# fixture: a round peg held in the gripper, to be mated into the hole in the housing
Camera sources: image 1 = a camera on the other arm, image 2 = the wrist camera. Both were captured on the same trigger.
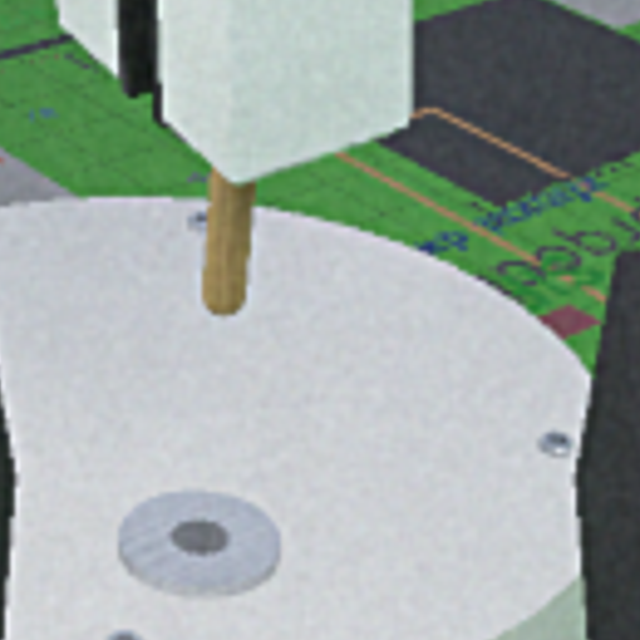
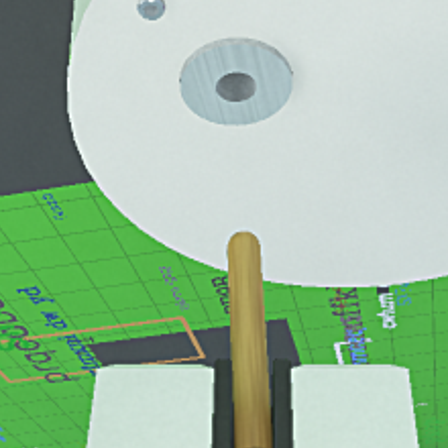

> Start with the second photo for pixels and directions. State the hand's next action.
It's lined up and straight, so slide it straight in.

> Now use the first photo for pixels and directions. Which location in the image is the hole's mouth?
(200, 537)

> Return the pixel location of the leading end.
(222, 313)

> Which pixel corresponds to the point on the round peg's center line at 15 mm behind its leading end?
(232, 185)

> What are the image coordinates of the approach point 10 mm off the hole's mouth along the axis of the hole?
(206, 459)

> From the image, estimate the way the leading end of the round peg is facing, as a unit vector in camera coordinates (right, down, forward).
[-0.08, 0.91, 0.40]

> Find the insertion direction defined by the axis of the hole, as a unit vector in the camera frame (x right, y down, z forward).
[-0.08, 0.91, 0.40]

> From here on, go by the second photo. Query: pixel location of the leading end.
(243, 234)

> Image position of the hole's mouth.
(236, 87)

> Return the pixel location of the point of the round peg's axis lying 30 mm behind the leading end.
(252, 432)

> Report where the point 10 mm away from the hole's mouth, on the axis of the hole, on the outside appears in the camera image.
(238, 135)

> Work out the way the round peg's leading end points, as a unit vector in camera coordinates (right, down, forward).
[-0.05, -0.86, 0.51]

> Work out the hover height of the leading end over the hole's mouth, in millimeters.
28 mm

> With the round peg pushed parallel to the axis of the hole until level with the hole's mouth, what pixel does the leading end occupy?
(236, 90)

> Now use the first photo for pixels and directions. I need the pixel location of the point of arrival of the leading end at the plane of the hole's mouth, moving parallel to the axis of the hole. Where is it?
(205, 535)
